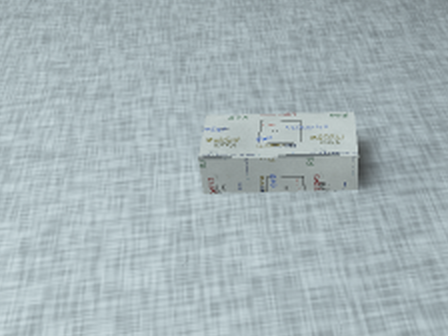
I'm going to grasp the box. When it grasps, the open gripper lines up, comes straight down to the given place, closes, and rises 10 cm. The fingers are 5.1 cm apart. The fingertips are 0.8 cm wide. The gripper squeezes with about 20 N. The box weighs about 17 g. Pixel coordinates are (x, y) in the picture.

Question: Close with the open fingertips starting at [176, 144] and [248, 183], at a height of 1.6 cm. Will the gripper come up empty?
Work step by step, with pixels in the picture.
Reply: Way in: clear.
The fingers overlap it by 0.7 cm from their tips.
They meet a corner or a slope.
That's too steep for friction to hold.
Answer: Yes
